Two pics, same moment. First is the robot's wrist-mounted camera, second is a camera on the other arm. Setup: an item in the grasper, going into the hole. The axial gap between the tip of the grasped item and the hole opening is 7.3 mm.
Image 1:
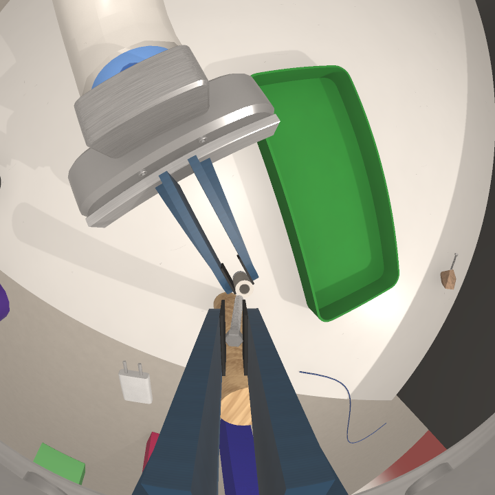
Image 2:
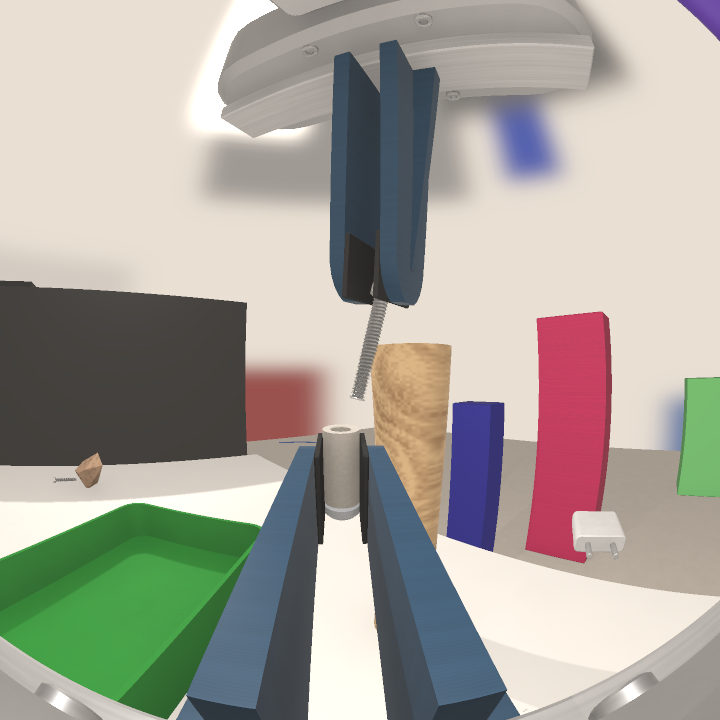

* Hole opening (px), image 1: [244, 289]
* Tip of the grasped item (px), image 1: [239, 298]
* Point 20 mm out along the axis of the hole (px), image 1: [249, 302]
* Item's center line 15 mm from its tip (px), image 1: [236, 317]
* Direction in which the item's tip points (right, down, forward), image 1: [0.05, -0.35, 0.94]
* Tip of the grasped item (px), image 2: [357, 399]
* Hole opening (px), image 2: [341, 428]
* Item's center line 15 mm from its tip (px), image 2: [371, 340]
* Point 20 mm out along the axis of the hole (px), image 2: [340, 347]
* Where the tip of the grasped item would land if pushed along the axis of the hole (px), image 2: [357, 428]
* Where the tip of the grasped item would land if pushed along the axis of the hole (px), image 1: [238, 293]
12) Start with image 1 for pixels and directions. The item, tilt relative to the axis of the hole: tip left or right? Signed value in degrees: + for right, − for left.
13
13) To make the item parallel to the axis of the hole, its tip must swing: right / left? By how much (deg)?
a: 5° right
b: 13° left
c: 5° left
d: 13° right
b
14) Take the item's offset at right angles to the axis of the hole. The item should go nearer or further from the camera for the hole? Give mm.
Nearer, 1.2 mm.
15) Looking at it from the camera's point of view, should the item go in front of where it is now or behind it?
front
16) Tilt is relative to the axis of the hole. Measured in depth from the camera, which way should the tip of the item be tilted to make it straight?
Away from the camera
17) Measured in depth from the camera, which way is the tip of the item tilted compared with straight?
Toward the camera
